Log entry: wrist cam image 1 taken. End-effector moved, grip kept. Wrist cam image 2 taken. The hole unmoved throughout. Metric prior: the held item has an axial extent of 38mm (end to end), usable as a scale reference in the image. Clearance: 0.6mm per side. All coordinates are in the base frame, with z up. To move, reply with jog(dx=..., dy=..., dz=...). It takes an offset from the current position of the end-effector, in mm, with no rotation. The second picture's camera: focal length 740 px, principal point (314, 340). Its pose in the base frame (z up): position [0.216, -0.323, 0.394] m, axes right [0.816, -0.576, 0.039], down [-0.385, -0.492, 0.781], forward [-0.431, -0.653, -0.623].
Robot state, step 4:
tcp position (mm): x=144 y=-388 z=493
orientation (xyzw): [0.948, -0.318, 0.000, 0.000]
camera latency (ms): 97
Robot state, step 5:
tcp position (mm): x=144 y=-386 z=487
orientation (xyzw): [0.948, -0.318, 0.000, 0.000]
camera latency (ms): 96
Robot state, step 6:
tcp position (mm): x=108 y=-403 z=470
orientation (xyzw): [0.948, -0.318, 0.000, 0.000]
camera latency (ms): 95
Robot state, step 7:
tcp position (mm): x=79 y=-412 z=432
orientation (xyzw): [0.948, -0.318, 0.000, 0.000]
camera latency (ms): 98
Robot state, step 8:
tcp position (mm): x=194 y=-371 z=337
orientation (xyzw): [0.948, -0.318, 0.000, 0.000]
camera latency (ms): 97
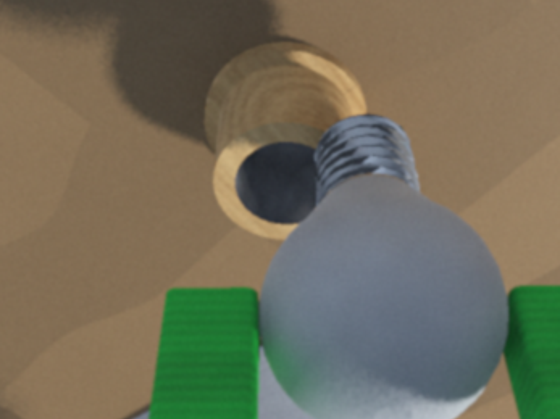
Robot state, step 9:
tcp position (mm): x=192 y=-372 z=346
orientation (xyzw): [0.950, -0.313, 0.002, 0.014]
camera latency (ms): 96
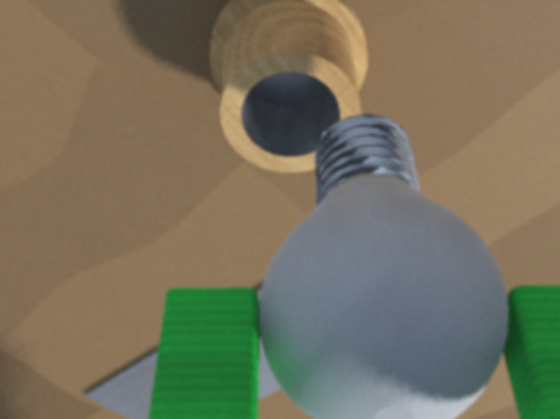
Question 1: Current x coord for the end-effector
192 mm
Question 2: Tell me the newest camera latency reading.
96 ms
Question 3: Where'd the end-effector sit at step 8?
x=194 y=-371 z=337
